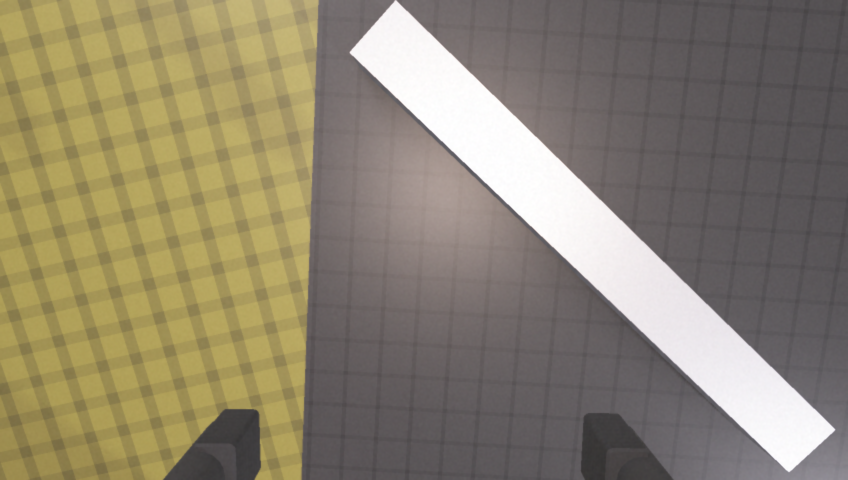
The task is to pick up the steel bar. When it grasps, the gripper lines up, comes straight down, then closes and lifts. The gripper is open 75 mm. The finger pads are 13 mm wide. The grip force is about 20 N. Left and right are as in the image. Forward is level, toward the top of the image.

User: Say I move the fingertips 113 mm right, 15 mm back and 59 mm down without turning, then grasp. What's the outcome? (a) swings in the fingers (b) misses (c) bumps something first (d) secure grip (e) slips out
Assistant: a
